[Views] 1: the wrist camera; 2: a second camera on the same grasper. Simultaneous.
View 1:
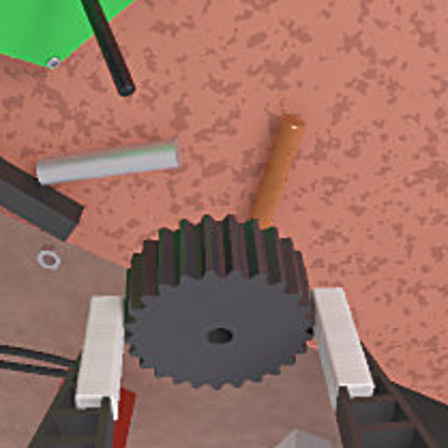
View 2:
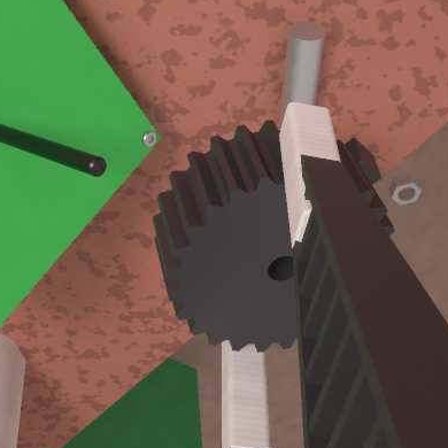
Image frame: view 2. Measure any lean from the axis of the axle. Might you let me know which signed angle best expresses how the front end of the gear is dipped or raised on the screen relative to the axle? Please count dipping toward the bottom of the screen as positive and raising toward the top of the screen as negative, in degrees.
-29°

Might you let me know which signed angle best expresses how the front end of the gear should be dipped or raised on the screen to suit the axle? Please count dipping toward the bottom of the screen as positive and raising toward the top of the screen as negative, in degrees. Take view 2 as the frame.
+29°

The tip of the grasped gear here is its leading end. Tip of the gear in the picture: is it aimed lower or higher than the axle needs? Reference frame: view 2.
higher

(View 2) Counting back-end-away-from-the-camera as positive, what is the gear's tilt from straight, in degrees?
-19 degrees

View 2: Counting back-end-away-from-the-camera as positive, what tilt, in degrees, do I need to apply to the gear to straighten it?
19 degrees

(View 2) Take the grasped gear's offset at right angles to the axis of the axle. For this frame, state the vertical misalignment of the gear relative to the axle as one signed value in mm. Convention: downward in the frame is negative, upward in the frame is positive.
+2.1 mm

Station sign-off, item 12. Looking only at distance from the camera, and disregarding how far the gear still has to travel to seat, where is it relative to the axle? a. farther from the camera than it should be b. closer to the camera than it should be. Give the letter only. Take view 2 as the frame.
b
